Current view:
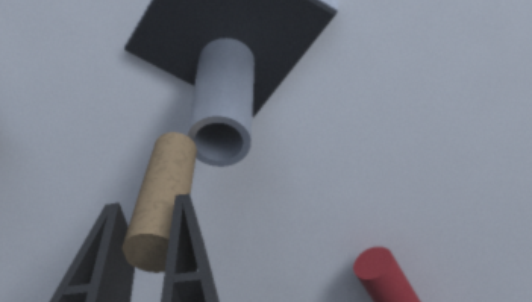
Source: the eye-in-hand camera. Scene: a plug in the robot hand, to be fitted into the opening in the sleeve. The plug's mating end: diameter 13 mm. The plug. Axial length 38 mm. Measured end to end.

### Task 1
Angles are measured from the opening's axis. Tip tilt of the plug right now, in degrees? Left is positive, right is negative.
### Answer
-2°
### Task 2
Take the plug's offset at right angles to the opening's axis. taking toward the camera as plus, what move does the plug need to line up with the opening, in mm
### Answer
+4.1 mm
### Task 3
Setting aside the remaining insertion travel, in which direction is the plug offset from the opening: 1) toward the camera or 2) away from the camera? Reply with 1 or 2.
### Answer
2
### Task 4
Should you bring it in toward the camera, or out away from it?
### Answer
In toward the camera
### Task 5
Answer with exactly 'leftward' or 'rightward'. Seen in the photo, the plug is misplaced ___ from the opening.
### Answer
leftward
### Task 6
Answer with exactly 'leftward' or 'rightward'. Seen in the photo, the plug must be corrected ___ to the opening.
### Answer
rightward
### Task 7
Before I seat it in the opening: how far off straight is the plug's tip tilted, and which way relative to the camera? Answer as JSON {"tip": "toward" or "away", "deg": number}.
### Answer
{"tip": "toward", "deg": 2}
